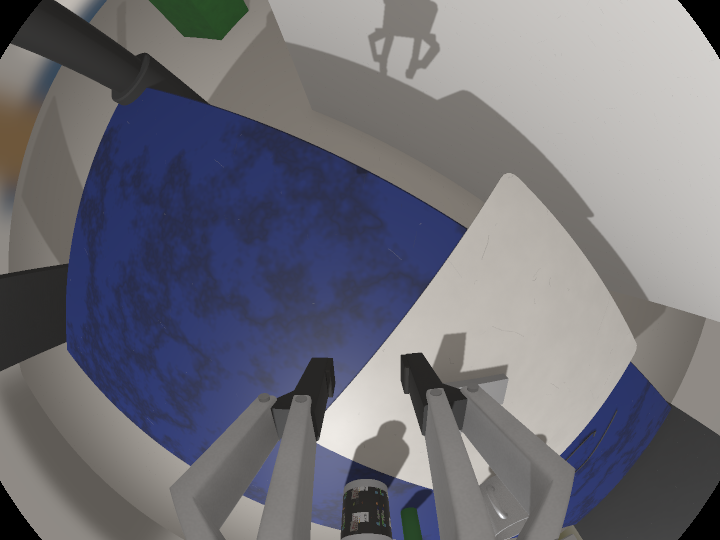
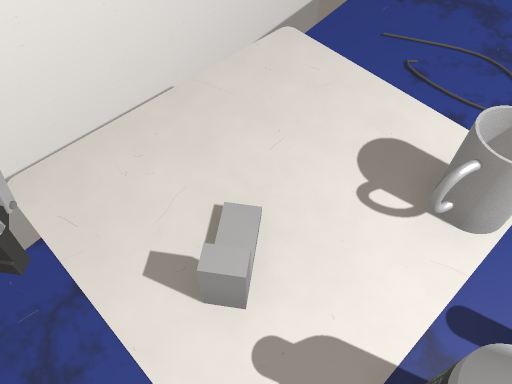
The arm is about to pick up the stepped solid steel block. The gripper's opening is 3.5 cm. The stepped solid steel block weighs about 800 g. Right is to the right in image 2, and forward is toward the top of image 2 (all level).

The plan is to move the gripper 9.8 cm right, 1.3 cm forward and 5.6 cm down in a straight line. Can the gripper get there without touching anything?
Yes
